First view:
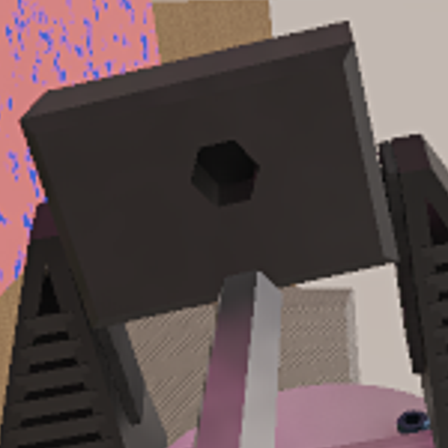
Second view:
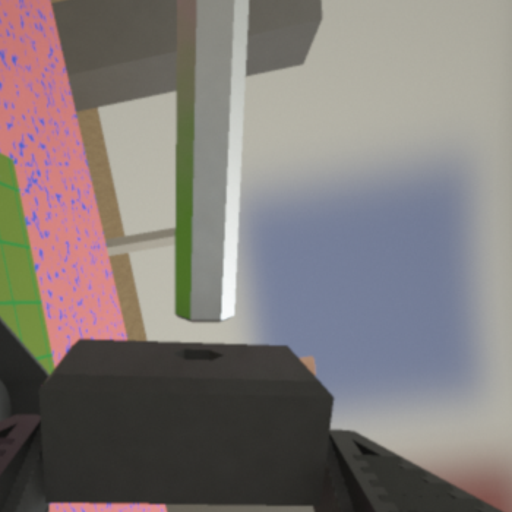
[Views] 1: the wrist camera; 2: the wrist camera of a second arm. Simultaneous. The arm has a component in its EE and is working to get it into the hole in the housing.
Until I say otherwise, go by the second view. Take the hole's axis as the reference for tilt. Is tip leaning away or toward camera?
away
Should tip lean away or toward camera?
toward
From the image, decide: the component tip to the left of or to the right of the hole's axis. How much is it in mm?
Right, 1 mm
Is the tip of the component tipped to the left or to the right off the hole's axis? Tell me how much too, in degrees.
Right, 1 degree
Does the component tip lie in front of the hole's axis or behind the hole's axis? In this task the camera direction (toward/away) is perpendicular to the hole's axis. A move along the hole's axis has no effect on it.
In front
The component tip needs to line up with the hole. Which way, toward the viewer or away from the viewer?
Away
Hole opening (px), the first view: x=224, y=174
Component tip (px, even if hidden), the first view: x=249, y=299
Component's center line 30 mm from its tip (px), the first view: x=232, y=447
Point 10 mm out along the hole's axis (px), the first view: x=219, y=201
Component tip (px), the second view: x=204, y=317
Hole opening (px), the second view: x=198, y=354
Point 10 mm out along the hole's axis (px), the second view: x=201, y=280
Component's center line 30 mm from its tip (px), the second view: x=213, y=4
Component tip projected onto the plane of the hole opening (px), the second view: x=201, y=375
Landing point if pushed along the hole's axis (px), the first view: x=251, y=276
